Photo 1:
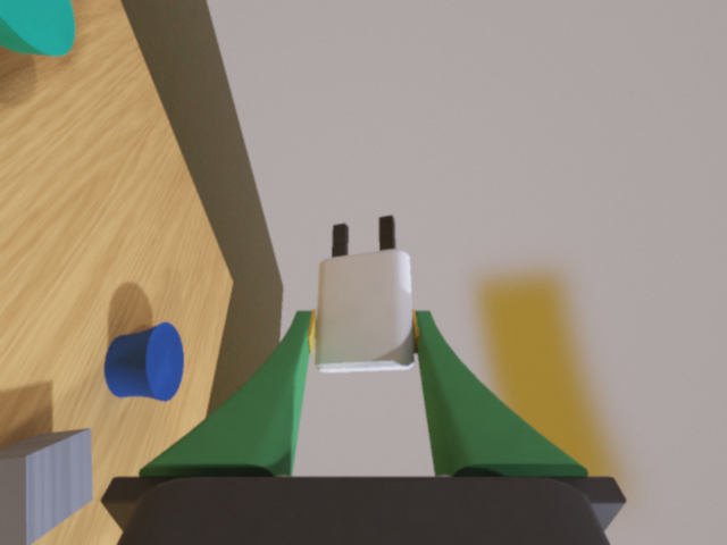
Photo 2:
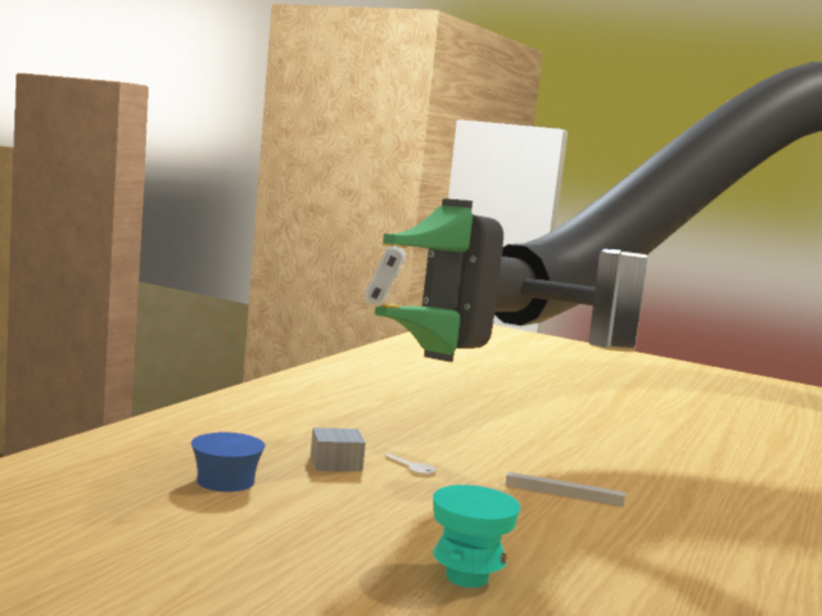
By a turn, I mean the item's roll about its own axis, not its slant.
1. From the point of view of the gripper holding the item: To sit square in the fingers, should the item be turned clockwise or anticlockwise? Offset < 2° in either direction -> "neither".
Clockwise
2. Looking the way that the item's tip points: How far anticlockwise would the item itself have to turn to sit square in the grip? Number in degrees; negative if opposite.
-19
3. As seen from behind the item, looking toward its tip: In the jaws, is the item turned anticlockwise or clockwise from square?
Anticlockwise
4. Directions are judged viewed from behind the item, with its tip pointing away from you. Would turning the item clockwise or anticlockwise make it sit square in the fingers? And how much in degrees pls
19° clockwise
